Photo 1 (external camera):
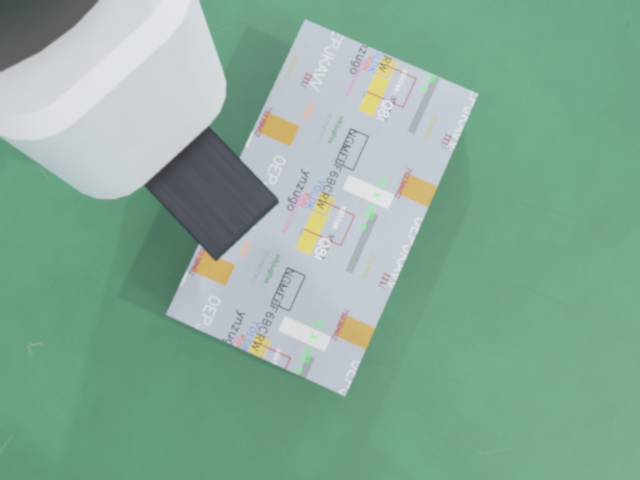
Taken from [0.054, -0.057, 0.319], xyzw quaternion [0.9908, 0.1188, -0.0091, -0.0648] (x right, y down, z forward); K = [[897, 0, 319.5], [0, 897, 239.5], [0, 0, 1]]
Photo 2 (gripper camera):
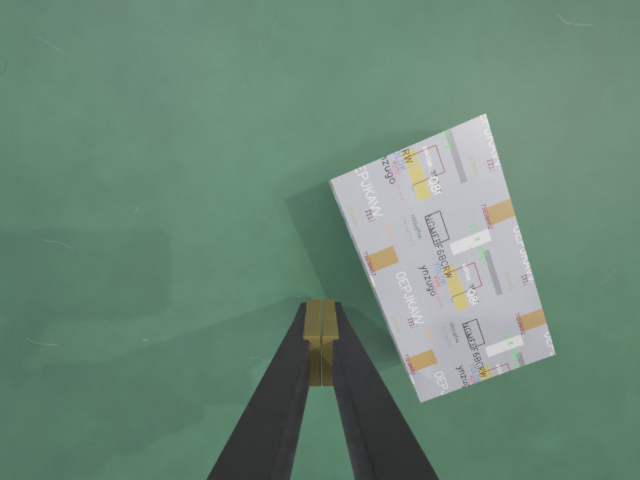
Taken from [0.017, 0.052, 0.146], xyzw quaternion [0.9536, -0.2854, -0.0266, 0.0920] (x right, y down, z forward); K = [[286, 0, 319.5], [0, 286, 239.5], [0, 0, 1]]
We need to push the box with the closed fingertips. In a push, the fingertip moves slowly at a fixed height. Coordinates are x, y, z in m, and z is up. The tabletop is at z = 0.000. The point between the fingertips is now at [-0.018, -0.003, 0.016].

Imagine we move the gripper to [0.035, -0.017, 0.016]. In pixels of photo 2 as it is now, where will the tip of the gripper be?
[429, 286]

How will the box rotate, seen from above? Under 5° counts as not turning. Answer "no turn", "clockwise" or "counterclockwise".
counterclockwise

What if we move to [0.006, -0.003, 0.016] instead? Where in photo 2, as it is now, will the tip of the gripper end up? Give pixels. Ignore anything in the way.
[361, 294]

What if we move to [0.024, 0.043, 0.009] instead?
[340, 191]

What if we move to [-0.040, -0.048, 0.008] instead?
[331, 397]
